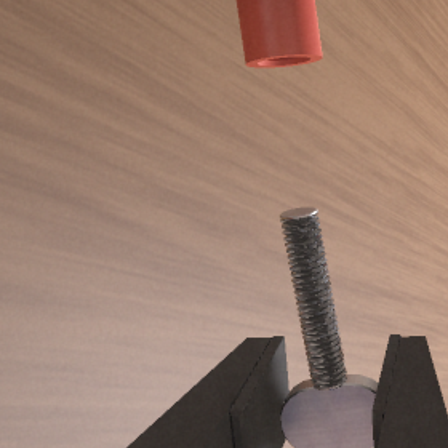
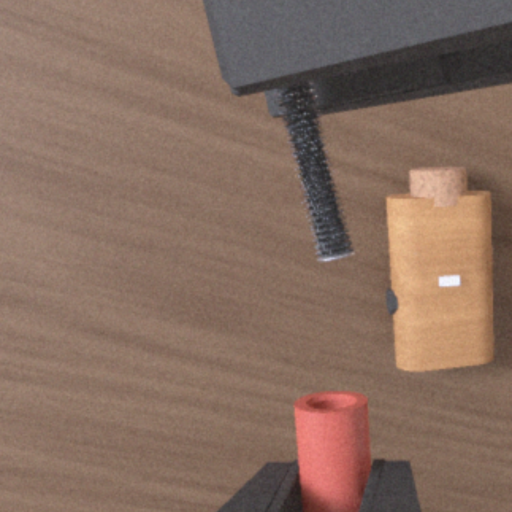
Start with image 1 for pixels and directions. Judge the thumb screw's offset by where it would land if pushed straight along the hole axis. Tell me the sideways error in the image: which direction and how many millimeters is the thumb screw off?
Left, 1 mm
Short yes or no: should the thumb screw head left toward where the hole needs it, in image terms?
No
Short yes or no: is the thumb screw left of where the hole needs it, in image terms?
Yes
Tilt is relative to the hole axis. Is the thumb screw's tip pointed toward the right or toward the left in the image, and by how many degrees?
Toward the left, 2.2°
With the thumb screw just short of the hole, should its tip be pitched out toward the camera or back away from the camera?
Back away from the camera
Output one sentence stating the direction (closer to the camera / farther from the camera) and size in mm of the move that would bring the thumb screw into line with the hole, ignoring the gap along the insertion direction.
Move it 2 mm farther from the camera.
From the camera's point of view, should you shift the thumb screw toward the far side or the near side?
The far side
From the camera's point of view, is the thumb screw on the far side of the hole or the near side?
The near side
